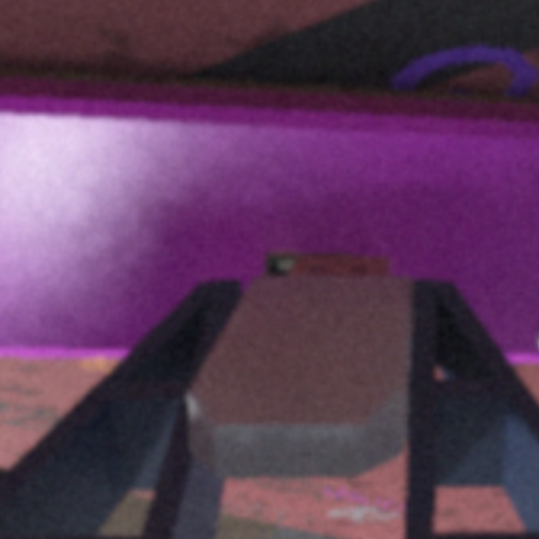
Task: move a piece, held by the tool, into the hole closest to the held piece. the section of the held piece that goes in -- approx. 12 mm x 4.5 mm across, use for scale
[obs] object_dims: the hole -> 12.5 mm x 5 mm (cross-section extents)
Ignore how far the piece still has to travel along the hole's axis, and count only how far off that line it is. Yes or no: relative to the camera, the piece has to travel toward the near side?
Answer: No
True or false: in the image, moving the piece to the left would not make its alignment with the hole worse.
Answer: True
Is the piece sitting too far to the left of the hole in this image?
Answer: No
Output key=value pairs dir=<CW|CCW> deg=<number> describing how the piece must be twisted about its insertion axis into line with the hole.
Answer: dir=CW deg=3.6
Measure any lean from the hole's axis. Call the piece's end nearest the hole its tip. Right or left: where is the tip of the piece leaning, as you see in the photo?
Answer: right
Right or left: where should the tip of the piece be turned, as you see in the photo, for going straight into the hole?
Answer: left
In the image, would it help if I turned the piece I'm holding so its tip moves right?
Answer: No
